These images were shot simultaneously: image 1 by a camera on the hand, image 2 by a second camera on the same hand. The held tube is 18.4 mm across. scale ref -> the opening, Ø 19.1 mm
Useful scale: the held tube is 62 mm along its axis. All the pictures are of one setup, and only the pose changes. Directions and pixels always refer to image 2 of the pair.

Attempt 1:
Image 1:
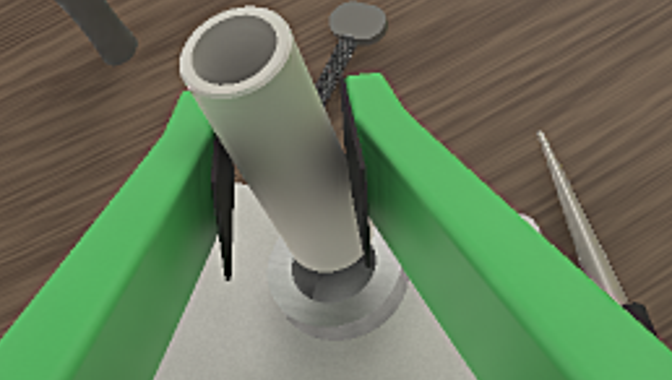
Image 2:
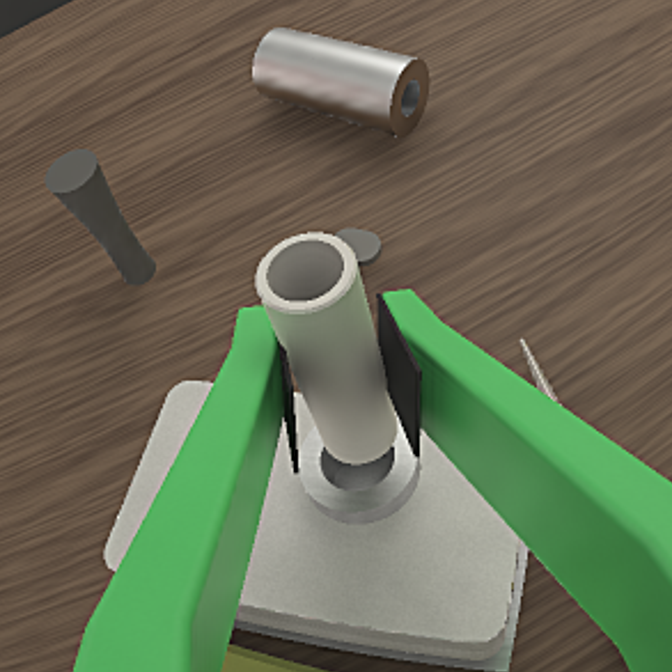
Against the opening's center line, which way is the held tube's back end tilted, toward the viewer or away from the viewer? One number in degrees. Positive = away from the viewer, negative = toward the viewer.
-1
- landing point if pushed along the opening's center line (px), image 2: (368, 454)

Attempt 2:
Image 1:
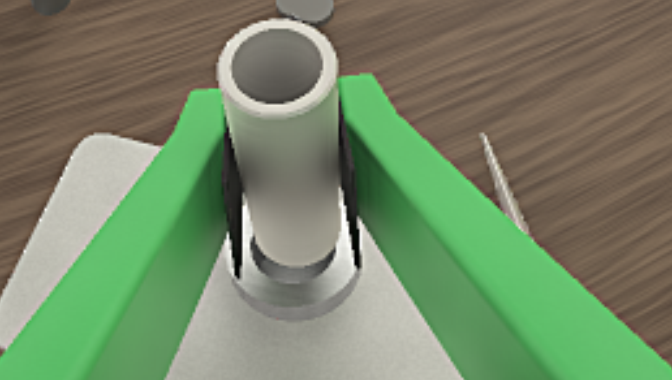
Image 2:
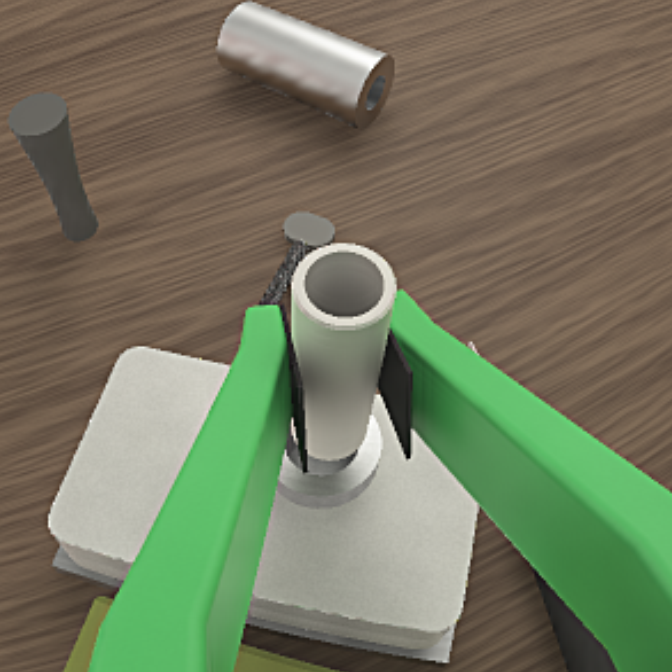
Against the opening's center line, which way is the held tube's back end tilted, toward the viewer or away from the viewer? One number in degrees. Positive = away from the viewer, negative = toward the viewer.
-4
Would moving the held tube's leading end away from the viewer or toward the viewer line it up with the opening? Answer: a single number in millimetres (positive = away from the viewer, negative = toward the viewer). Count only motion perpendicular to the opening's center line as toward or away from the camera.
0.9
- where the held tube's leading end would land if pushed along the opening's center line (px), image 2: (327, 445)

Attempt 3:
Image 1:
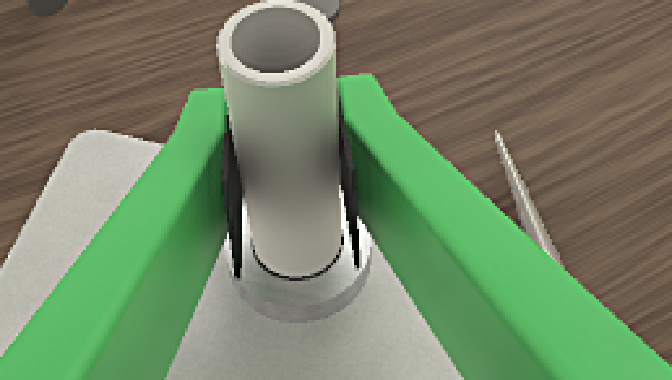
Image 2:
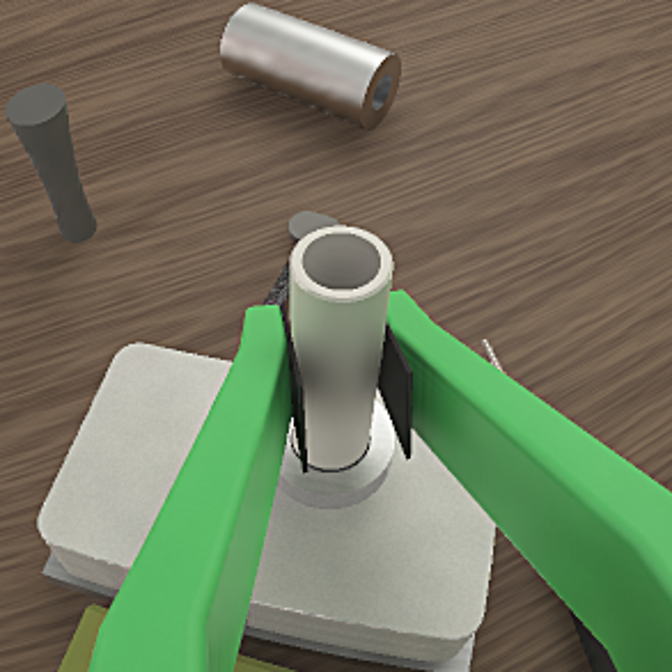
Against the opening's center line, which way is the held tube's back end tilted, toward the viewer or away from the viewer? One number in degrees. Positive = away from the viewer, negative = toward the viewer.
0
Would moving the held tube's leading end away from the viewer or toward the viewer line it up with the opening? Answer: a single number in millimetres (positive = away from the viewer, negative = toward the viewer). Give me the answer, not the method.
-0.3
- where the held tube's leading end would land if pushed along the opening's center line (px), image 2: (330, 436)

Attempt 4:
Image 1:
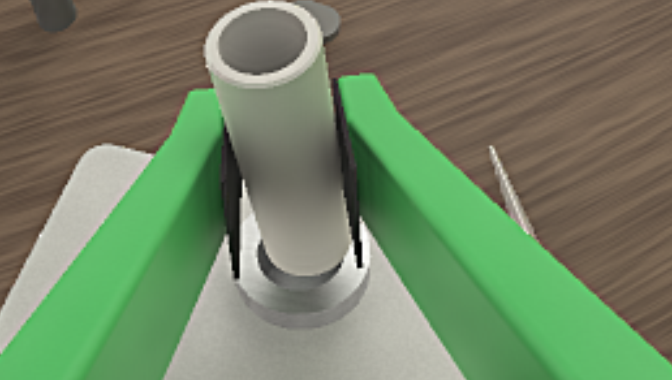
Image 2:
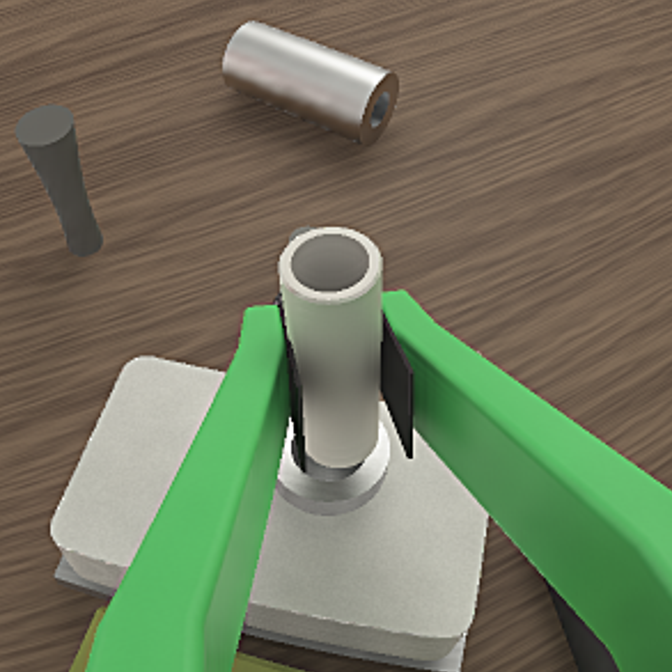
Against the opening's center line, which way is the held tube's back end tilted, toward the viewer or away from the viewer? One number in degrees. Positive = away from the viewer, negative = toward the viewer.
-1
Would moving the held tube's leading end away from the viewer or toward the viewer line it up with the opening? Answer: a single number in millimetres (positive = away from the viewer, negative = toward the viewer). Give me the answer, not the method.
2.0
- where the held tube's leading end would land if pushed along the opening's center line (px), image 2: (338, 455)

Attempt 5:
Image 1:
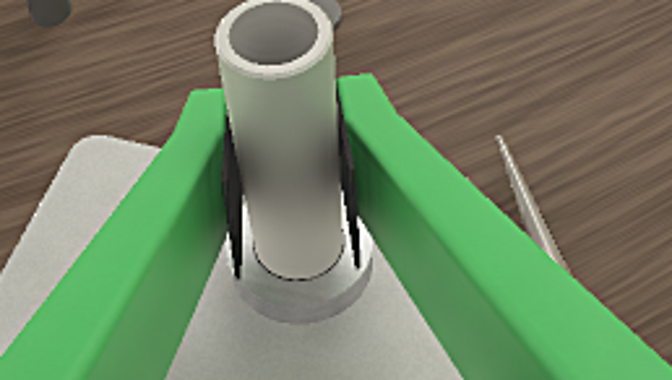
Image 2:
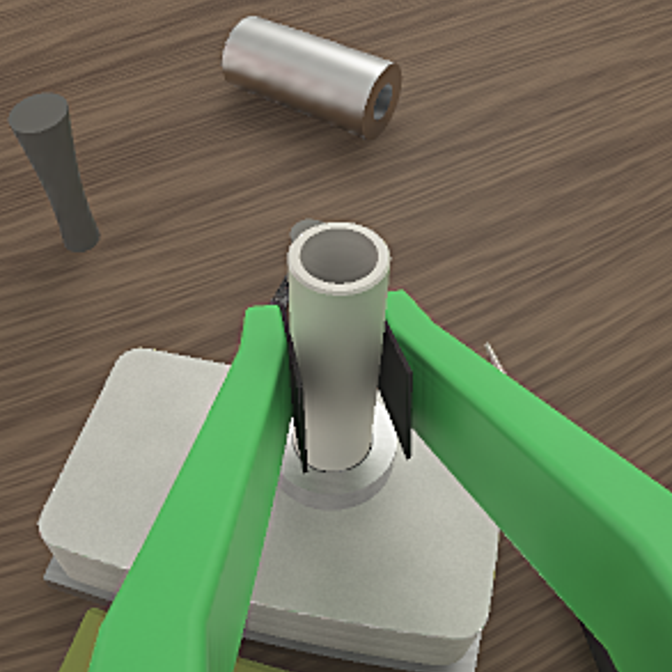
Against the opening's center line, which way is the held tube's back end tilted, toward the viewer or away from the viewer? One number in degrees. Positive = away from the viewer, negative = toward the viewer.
0
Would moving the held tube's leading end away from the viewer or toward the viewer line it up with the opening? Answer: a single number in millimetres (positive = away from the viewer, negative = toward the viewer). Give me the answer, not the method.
0.0
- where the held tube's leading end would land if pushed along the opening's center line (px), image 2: (332, 438)
